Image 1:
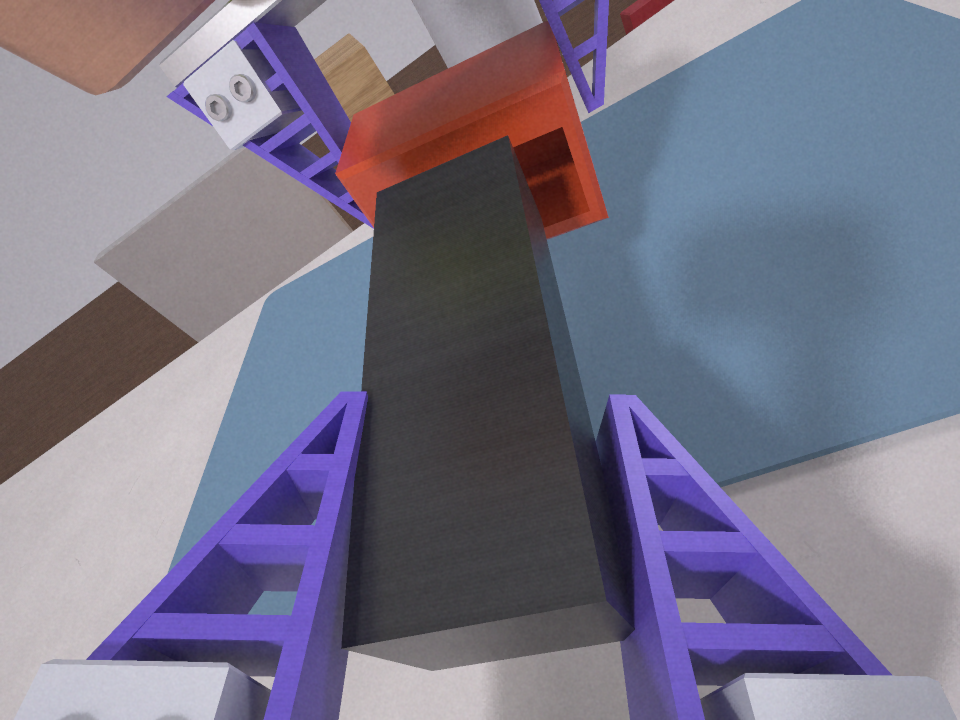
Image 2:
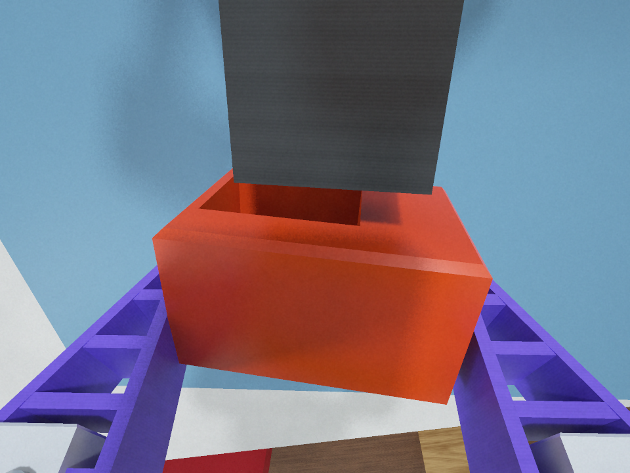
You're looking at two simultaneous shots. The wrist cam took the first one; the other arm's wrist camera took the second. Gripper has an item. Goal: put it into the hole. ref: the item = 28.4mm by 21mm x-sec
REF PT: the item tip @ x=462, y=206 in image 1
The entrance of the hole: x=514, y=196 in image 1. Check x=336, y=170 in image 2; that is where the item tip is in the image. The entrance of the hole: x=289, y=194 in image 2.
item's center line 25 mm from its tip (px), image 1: x=469, y=289
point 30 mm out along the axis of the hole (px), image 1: x=523, y=285
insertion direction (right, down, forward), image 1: [-0.01, -0.76, 0.65]
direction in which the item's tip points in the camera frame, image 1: [-0.08, -0.78, 0.62]
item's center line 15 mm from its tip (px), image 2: x=340, y=72
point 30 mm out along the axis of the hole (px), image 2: x=293, y=20
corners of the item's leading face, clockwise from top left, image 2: x=233, y=182, x=271, y=154, x=414, y=161, x=431, y=194
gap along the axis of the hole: 8 mm
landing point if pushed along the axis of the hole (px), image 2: x=332, y=214
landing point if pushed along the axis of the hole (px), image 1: x=462, y=184

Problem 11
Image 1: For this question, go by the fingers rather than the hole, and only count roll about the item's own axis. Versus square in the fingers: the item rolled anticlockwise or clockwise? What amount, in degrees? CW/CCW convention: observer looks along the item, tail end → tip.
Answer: 23 degrees anticlockwise

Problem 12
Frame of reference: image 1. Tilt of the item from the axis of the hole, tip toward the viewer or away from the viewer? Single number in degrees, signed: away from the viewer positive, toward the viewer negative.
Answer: -2

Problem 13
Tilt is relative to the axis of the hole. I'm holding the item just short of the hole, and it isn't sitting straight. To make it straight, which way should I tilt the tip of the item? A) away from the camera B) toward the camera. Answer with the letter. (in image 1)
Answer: A

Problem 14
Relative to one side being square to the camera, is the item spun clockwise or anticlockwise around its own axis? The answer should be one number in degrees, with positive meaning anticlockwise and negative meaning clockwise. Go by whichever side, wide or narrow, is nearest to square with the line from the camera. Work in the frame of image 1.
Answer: 20

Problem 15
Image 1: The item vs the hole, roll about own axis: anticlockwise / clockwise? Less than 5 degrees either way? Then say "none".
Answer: none

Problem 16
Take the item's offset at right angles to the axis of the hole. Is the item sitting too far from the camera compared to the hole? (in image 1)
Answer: No

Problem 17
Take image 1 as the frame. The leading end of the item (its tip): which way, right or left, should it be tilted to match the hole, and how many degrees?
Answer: Right, 4°

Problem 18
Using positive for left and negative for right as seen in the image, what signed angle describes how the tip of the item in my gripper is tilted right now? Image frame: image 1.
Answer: 4°
